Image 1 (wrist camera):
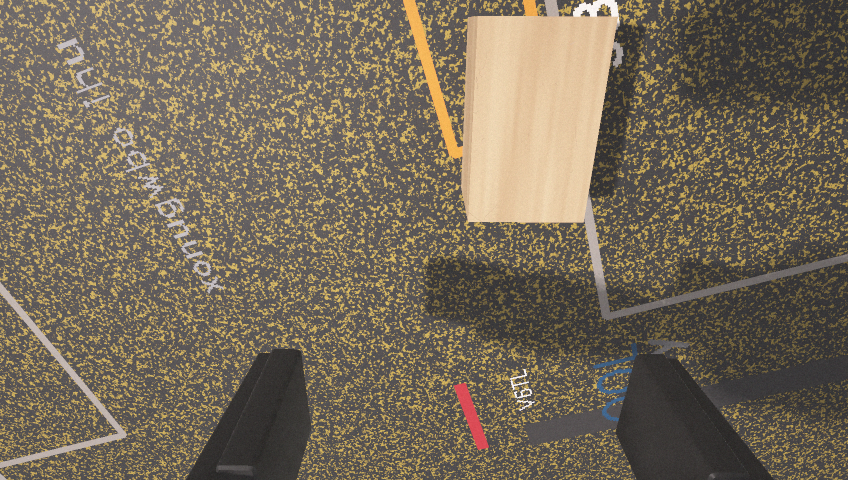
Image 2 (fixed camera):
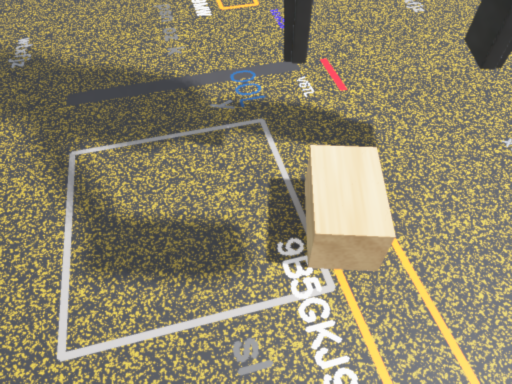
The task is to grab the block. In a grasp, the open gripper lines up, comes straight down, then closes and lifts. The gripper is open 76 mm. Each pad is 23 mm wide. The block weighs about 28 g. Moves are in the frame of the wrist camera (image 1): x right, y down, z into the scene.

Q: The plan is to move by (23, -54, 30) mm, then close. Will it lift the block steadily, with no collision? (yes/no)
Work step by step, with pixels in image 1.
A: Open fingertips: (405, 183) and (654, 186)
Their height above the table: 10 mm
Way in: clear.
The fingers overlap it by 18 mm from their tips.
Width at the pads: 32 mm
Once gripped, the pads press on it head-on.
Weight: about 28 g
Center of mass: (524, 118), 20 mm horizontally from the middle of where it's gripped
The pads can hold that.
Answer: yes
